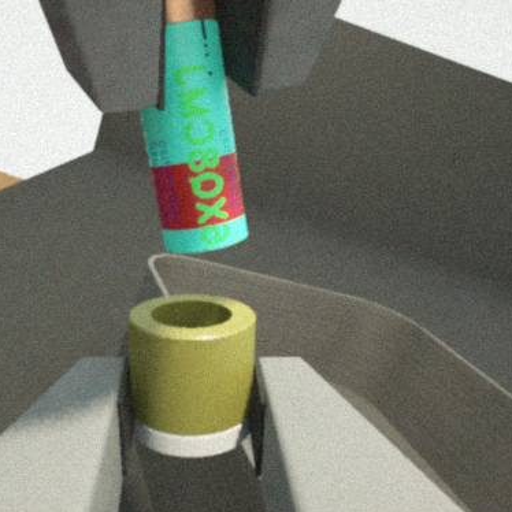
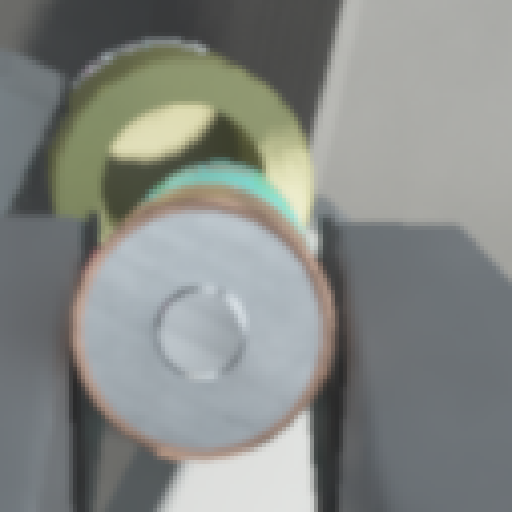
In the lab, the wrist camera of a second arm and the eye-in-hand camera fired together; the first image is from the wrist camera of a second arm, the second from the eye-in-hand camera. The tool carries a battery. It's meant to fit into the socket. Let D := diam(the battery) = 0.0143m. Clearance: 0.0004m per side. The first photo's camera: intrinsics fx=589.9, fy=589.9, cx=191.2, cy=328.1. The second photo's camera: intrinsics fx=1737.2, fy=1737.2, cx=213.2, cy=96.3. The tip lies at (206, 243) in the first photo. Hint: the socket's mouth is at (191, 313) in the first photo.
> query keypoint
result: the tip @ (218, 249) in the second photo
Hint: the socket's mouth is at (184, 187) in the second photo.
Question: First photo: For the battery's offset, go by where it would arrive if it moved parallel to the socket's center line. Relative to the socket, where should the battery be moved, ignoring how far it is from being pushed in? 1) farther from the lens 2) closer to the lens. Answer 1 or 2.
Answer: 1
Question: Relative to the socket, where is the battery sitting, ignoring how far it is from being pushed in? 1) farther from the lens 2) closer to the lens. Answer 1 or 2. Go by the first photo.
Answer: 2
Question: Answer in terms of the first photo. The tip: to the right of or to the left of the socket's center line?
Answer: Right
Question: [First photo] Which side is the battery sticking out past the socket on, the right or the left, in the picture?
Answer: right
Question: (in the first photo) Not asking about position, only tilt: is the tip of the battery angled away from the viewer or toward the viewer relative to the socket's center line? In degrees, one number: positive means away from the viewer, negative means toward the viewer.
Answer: -1
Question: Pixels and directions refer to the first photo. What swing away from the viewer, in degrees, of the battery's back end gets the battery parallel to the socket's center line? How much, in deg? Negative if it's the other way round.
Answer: -1
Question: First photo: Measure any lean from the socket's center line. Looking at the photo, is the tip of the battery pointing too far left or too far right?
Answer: It's pointing too far right.
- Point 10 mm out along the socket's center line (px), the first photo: (191, 261)
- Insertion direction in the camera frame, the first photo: [0.00, 0.93, 0.36]
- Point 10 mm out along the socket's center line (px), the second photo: (197, 204)
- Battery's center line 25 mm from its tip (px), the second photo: (211, 281)
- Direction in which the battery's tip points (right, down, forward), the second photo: [0.02, 0.00, 1.00]
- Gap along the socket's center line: 13.8 mm
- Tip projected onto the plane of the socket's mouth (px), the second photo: (199, 222)
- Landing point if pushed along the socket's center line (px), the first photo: (205, 317)
